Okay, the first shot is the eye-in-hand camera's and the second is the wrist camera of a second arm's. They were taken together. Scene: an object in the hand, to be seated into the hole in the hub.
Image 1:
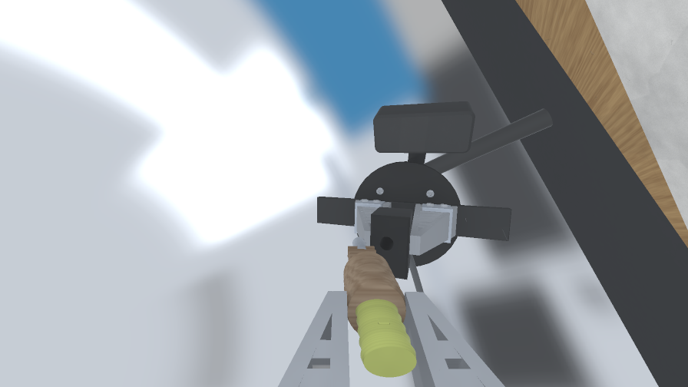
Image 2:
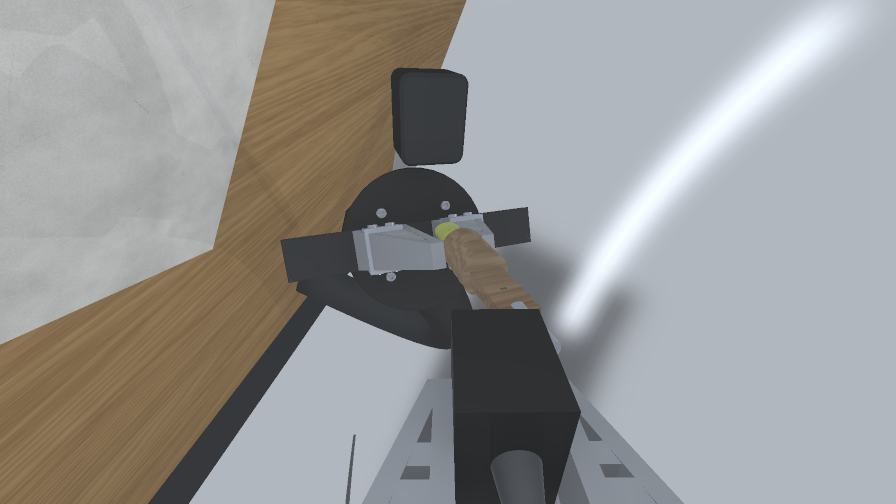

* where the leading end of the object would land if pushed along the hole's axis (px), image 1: (359, 242)
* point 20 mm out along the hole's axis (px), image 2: (484, 295)
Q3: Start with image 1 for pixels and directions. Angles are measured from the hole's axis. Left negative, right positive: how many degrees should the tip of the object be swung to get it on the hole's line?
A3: 19°
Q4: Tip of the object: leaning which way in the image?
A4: Left
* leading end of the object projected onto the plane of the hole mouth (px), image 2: (552, 355)
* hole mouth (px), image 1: (386, 243)
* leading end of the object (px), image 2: (550, 351)
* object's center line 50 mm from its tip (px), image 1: (375, 308)
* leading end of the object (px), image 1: (358, 242)
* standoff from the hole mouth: 1.0 mm
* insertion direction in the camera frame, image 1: [0.31, -0.10, 0.95]
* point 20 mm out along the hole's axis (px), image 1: (378, 260)
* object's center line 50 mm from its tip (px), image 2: (461, 247)
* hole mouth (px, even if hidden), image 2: (495, 352)
